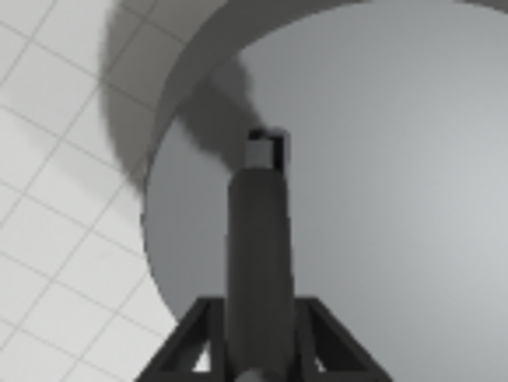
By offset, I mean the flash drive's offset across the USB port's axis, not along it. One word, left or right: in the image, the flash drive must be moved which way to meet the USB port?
right
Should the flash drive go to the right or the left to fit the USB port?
It should go to the right.
